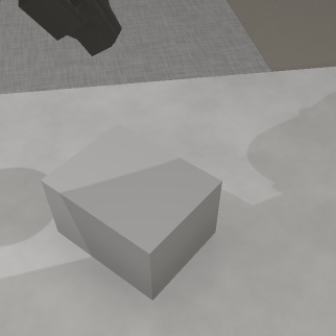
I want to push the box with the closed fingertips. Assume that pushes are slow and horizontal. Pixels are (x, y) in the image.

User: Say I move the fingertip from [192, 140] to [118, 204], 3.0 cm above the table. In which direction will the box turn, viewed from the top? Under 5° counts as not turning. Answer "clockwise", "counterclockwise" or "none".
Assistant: counterclockwise
